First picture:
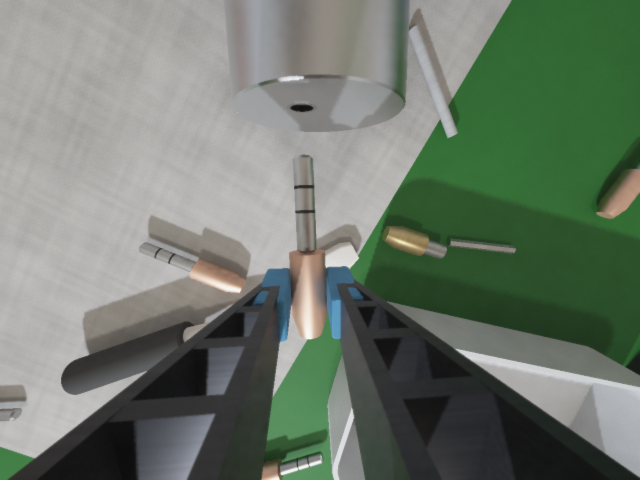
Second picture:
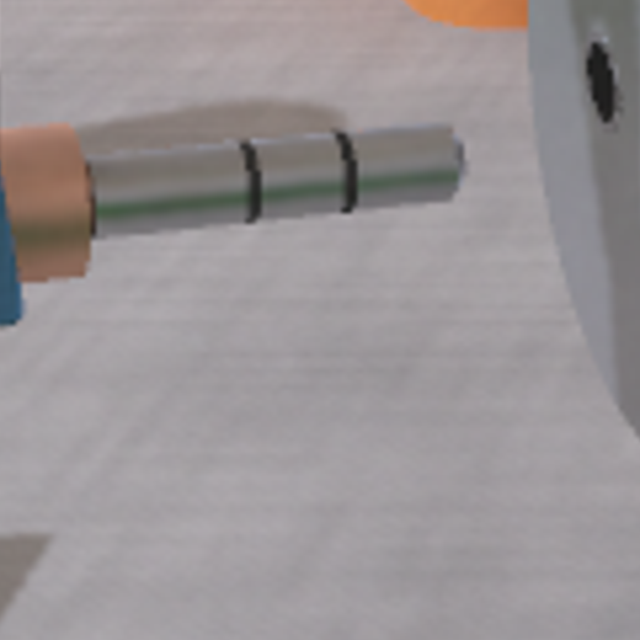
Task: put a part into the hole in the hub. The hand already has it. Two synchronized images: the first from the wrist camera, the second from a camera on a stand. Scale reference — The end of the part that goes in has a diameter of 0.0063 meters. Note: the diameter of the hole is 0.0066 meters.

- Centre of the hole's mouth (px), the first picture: (301, 108)
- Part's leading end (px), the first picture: (302, 156)
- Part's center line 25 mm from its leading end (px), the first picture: (306, 236)
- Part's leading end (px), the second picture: (456, 160)
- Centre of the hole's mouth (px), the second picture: (602, 82)
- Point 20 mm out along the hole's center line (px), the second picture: (359, 122)
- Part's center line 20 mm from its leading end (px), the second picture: (206, 186)
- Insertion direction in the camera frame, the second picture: [0.91, -0.15, 0.39]
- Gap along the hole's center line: 1.24 cm
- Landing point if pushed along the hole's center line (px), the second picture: (604, 134)
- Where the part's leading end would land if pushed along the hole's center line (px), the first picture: (301, 112)

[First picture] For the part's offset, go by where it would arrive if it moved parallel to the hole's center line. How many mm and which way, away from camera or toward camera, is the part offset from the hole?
4.5 mm away from the camera.

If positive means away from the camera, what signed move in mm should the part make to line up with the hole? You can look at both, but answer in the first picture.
-4.5 mm

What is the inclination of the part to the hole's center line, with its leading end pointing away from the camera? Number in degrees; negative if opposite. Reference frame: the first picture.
4

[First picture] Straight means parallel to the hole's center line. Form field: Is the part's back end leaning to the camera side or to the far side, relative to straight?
The back end leans 4° to the camera side.

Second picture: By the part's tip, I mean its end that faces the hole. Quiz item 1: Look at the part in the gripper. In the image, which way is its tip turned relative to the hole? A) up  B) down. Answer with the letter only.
B

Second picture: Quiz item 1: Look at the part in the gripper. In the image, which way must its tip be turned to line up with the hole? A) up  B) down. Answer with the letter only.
A

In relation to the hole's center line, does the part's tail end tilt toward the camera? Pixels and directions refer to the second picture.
Yes

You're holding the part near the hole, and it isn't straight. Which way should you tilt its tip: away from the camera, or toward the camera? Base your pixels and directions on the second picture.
toward
